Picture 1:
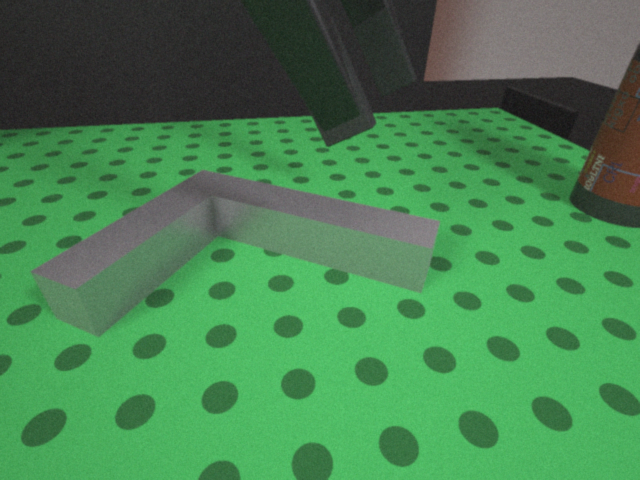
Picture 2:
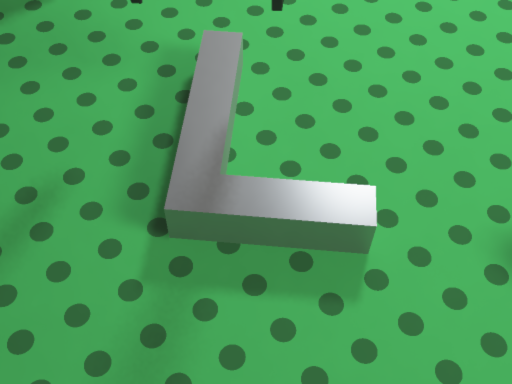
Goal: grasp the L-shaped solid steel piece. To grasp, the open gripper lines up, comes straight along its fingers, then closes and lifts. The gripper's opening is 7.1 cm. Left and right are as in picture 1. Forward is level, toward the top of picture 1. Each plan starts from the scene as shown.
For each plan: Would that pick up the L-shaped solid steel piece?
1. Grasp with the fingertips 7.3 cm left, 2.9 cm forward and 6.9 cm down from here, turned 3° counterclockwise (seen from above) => No.
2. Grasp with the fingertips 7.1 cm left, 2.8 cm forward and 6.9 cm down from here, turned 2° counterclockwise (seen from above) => No.
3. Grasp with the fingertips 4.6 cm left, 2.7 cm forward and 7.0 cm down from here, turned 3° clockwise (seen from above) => Yes.
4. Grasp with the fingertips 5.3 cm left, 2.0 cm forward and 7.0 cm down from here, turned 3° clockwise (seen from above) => Yes.
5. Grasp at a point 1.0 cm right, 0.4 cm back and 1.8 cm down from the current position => No.
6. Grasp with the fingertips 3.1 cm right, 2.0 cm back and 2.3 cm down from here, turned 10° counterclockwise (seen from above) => No.
